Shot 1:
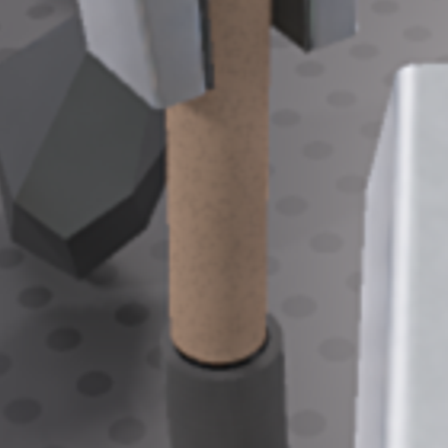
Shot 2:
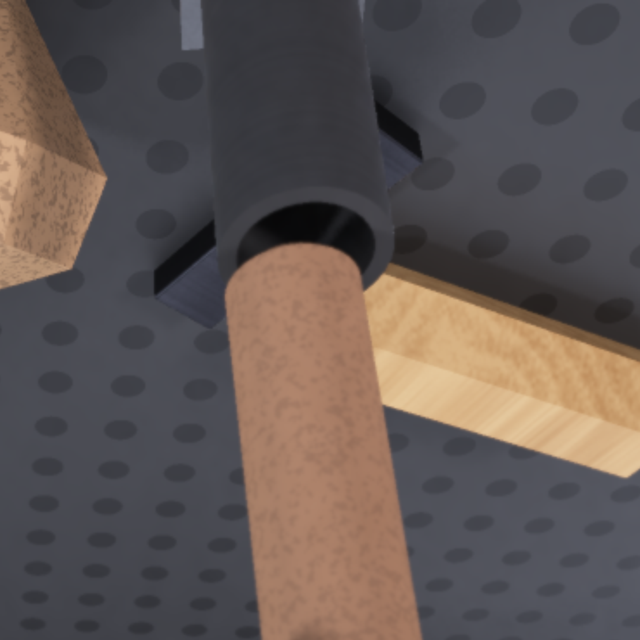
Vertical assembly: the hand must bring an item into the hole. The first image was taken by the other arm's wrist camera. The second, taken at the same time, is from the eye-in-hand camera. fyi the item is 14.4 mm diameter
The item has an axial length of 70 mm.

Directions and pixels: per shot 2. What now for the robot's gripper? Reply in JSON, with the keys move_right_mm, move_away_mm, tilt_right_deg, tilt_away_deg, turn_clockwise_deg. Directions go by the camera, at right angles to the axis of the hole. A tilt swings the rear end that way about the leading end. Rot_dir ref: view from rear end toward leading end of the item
{"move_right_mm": 1.8, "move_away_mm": -1.3, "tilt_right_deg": -2, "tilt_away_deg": -3, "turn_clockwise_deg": 0}
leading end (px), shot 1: (218, 339)
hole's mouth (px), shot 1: (221, 338)
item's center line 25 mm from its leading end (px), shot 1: (218, 207)
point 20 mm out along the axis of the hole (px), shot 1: (214, 233)
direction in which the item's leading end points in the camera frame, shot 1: [0.02, 0.87, 0.50]
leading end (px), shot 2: (290, 276)
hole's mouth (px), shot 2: (305, 254)
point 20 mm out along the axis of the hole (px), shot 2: (321, 403)
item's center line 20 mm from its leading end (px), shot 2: (311, 431)
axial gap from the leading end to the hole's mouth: 1.6 mm
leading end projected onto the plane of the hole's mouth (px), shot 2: (289, 264)
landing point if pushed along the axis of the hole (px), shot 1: (218, 347)
